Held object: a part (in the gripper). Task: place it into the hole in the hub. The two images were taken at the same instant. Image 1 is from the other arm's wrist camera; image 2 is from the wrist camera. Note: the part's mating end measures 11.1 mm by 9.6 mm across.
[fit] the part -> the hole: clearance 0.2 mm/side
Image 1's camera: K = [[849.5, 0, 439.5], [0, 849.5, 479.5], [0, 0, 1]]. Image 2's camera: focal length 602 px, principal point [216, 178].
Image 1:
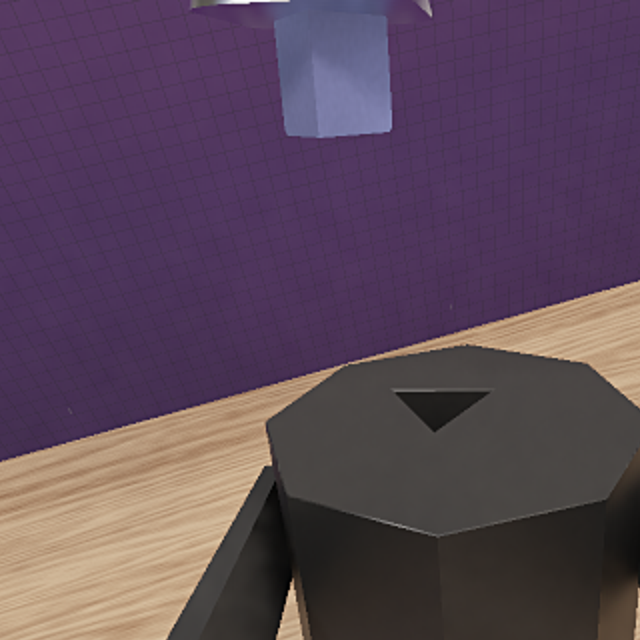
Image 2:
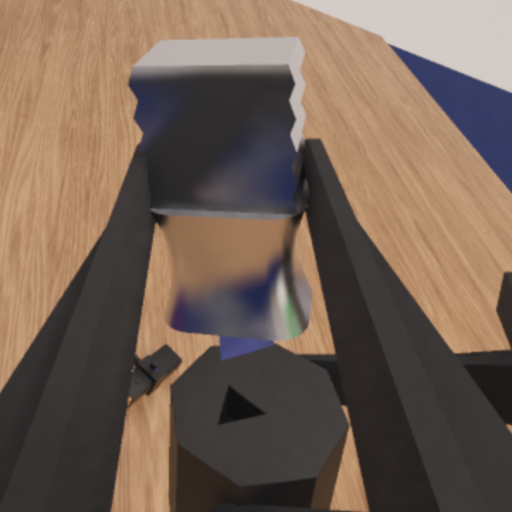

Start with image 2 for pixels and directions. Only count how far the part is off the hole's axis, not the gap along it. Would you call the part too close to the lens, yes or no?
Yes

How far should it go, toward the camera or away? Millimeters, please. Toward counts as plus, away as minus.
-9.2 mm

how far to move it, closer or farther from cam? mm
farther, 9.2 mm

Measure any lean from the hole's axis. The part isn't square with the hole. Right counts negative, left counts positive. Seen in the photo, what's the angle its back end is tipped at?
8°
